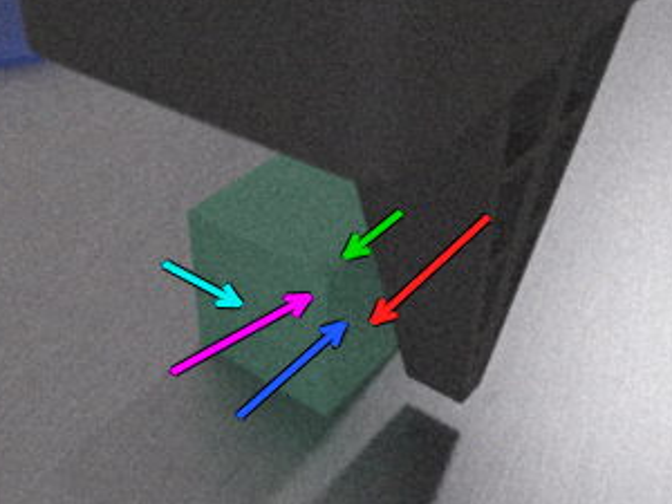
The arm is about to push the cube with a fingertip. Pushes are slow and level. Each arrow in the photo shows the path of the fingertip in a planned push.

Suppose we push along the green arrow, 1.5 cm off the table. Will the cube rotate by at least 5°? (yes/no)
no

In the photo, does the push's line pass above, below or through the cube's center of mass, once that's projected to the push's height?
Through it

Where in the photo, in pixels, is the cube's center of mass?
[310, 271]

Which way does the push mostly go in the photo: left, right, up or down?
left
